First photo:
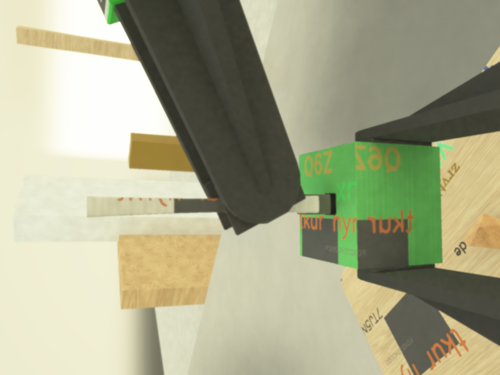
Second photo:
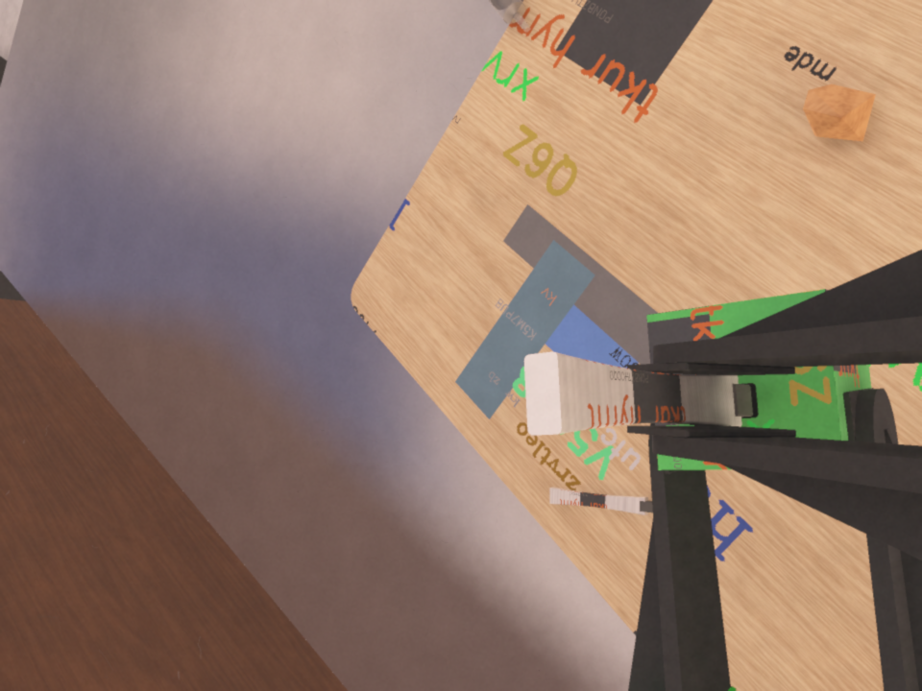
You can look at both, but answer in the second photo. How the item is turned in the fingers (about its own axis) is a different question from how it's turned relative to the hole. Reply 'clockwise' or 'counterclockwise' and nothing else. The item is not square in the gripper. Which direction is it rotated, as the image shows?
counterclockwise

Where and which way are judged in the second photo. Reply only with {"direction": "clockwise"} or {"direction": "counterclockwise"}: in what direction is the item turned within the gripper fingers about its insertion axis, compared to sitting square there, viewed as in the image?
{"direction": "counterclockwise"}

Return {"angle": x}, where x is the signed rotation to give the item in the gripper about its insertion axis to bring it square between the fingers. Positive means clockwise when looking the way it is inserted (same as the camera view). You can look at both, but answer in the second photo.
{"angle": 5}
